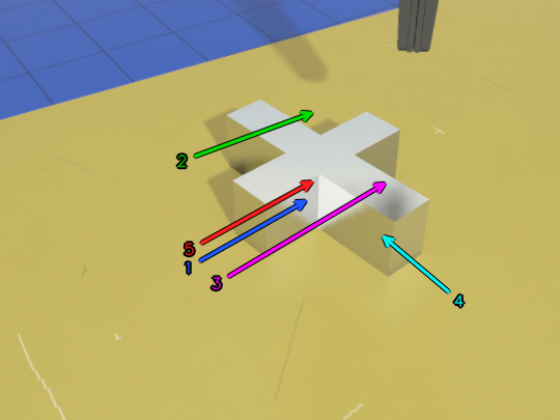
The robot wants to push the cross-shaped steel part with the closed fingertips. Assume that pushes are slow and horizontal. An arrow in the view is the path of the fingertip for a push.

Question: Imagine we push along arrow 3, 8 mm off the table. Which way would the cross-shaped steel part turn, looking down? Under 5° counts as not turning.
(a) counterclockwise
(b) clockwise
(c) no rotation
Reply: a
